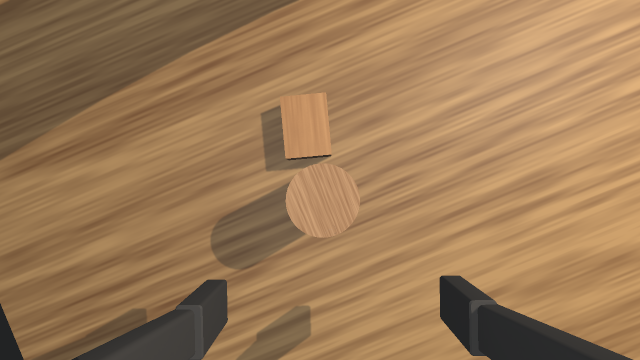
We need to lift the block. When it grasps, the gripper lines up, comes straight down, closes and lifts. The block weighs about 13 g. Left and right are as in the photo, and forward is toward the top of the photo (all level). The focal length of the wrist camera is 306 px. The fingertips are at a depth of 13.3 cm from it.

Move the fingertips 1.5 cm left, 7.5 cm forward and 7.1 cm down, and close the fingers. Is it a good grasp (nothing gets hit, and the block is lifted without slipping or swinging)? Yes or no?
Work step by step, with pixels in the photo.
Open fingertips: [238, 146] and [376, 143]
Their height above the table: 1.1 cm
Way in: clear.
The fingers overlap it by 0.7 cm from their tips.
Width at the pads: 3.0 cm
Once gripped, the pads press on it head-on.
Weight: about 13 g
Center of mass: [306, 127], 1.2 cm horizontally from the middle of where it's gripped
The pads can hold that.
Answer: Yes

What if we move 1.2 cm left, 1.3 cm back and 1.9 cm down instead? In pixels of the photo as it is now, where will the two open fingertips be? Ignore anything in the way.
[216, 310] and [401, 307]

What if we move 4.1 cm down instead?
[250, 272] and [412, 269]

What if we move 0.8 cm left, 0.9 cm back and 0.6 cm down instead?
[214, 315] and [417, 311]

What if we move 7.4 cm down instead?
[261, 257] and [398, 254]
